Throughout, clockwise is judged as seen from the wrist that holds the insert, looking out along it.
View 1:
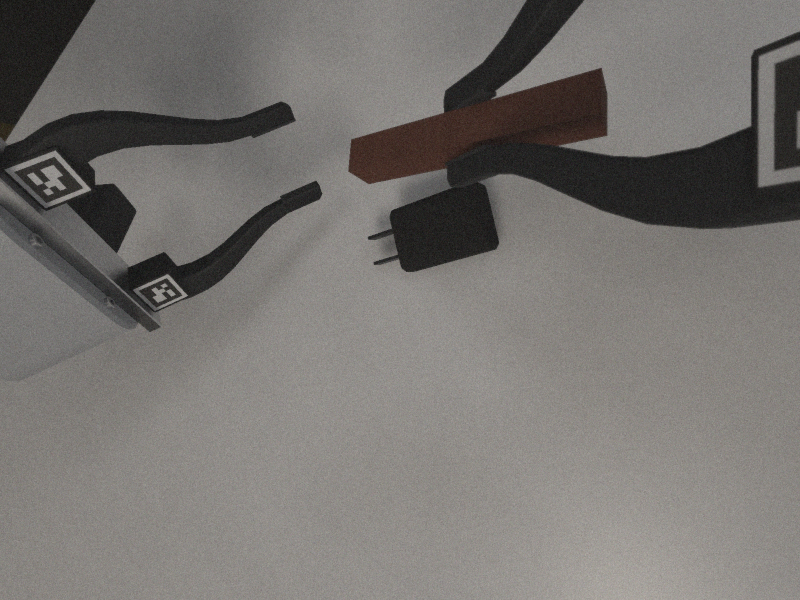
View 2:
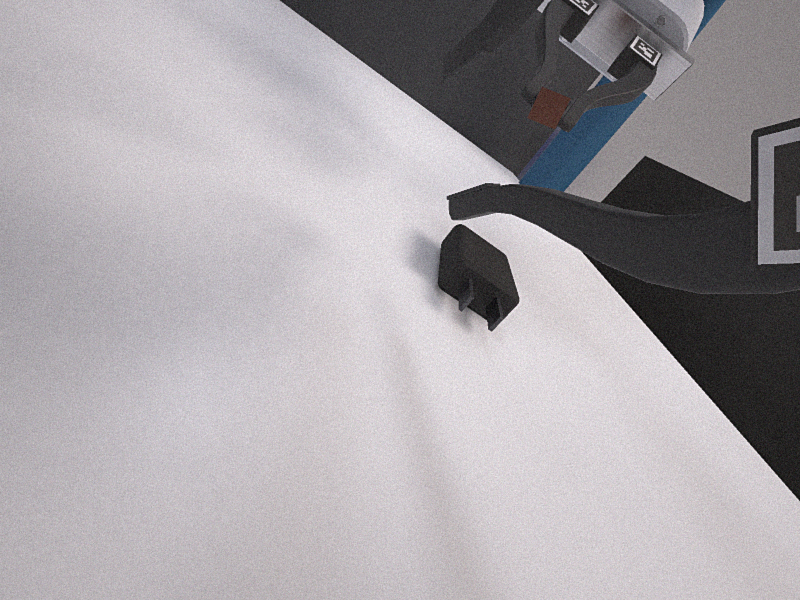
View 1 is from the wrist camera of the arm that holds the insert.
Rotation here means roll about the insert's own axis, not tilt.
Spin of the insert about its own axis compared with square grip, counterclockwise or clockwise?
Clockwise
